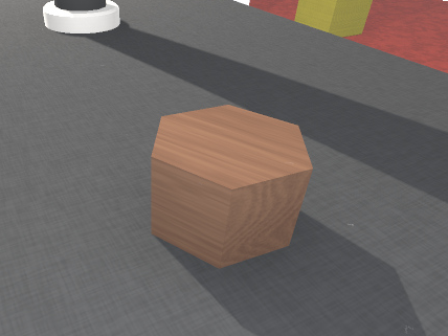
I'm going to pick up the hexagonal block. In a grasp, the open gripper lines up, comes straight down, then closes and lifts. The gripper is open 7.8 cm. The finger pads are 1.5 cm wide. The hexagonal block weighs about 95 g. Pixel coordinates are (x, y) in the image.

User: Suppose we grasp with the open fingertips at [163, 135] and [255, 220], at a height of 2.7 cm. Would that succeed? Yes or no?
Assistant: Yes
